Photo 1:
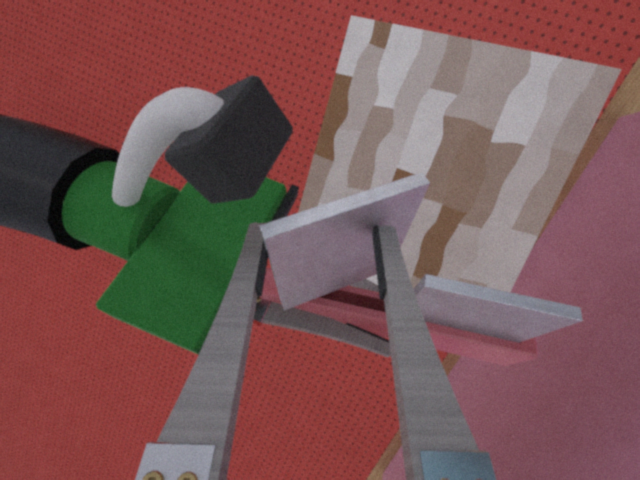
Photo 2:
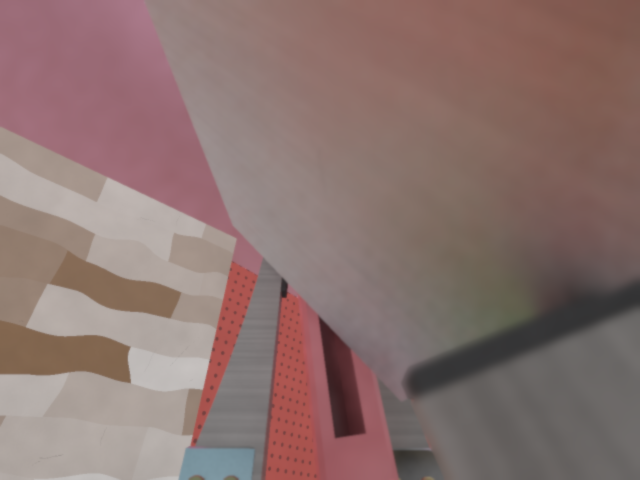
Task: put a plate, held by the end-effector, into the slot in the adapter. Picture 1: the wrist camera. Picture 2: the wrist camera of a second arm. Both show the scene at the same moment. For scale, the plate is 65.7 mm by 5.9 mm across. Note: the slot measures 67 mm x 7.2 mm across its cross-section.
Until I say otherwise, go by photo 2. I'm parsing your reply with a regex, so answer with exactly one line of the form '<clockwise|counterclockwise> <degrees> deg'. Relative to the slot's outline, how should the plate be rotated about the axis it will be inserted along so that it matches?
clockwise 35 deg

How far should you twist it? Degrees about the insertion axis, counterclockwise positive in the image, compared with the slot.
-35

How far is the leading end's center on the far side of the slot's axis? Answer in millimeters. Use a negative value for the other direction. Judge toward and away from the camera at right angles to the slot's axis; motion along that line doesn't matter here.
-1.2

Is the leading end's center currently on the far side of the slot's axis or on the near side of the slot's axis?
near side

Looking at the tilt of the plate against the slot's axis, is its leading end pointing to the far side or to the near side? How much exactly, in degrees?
2° to the far side

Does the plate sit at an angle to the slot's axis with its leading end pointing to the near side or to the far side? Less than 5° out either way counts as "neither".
neither

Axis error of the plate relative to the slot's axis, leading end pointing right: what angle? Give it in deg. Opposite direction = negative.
2

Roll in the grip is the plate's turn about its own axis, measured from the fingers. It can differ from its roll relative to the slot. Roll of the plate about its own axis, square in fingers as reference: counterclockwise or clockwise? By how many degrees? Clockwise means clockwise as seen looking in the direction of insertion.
24° counterclockwise
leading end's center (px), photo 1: (337, 284)
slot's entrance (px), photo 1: (335, 294)
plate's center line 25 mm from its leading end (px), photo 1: (340, 265)
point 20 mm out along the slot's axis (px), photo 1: (337, 282)
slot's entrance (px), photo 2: (328, 297)
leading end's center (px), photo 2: (312, 293)
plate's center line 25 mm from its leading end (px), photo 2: (310, 244)
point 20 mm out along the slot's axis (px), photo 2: (333, 261)
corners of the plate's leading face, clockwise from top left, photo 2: (232, 225), (248, 214), (417, 382), (401, 401)
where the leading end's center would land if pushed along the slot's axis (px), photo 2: (312, 300)
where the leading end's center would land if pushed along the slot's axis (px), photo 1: (336, 287)
